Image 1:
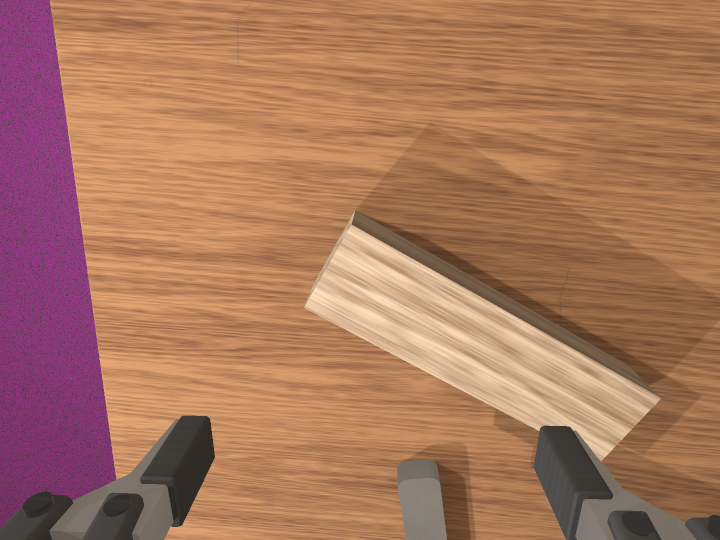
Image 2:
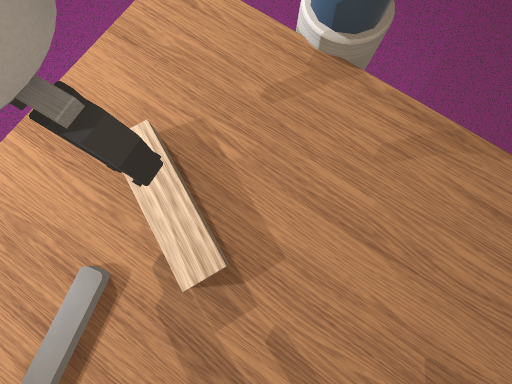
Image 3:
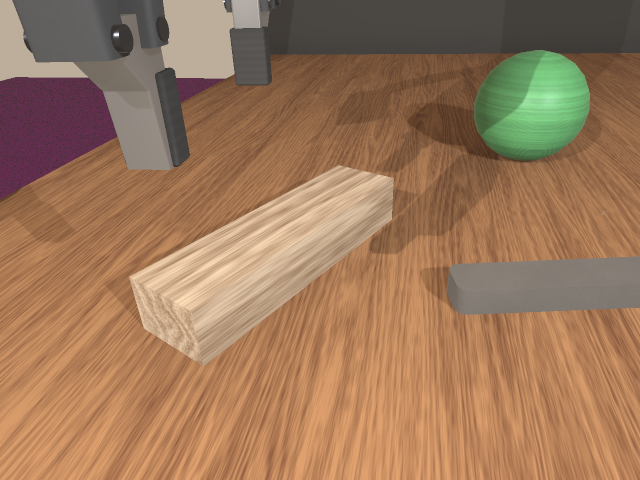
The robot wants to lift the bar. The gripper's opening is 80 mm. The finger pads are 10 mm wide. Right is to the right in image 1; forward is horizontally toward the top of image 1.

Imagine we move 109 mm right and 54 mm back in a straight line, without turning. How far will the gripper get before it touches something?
All the way
